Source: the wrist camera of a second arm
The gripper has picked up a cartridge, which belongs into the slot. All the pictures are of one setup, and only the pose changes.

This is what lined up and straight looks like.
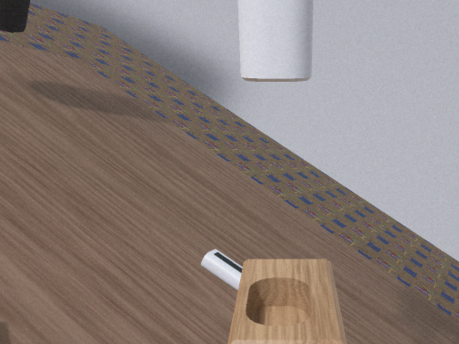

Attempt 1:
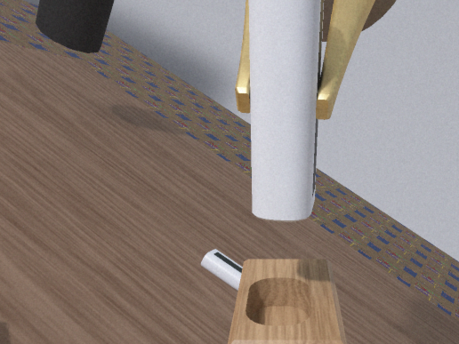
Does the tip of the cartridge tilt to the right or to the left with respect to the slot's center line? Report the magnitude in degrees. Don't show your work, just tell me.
1° left

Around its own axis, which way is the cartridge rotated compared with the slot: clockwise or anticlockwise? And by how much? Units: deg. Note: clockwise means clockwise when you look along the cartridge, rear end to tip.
8° clockwise
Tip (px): [284, 207]
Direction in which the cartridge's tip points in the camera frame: [-0.02, 0.90, 0.44]

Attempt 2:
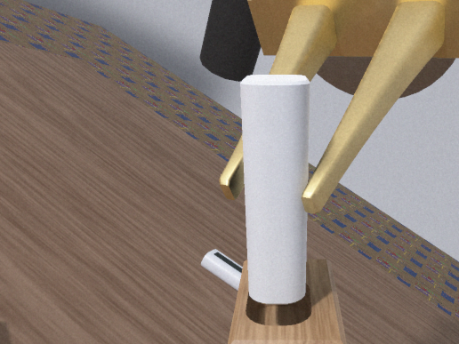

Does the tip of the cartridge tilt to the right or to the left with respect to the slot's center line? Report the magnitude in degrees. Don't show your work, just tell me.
0°

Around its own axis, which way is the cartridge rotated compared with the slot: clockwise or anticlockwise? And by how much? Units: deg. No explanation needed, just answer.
0°
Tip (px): [277, 283]
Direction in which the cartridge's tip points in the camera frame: [0.00, 0.90, 0.44]

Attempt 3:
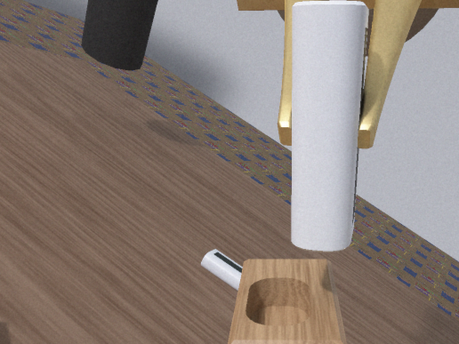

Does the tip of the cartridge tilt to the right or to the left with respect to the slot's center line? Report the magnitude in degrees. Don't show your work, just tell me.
0°

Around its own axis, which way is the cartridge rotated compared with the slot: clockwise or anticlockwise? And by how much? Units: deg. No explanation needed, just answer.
11° clockwise
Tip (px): [323, 234]
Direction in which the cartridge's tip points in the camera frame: [0.00, 0.90, 0.44]

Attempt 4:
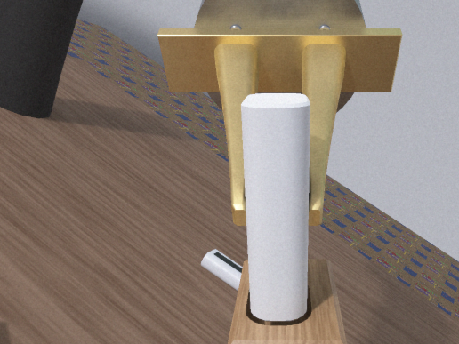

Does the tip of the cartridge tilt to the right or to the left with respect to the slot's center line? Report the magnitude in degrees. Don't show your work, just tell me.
0°

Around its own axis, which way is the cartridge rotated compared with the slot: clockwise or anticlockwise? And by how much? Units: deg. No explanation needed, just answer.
0°
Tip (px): [279, 299]
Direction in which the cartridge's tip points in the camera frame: [0.00, 0.90, 0.44]

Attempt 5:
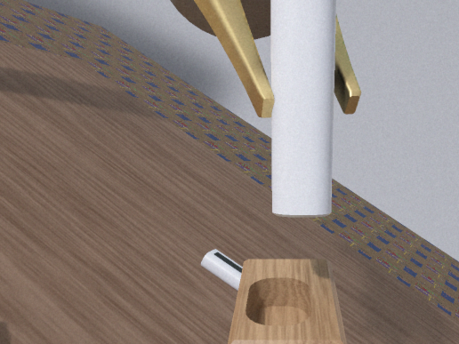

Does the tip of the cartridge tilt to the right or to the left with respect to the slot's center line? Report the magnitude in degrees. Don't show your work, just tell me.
0°

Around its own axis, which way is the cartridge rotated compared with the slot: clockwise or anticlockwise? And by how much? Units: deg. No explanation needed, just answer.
3° clockwise
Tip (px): [301, 211]
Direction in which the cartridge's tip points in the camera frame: [0.00, 0.97, 0.24]

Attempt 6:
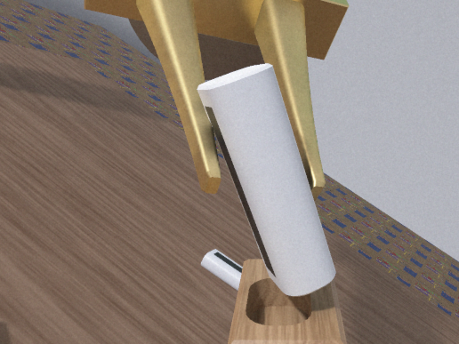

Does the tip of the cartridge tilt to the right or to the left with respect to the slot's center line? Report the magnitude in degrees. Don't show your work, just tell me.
18° right

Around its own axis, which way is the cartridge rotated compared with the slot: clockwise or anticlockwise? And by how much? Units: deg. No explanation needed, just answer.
21° anticlockwise
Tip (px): [301, 274]
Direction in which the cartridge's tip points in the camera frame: [0.30, 0.84, 0.44]
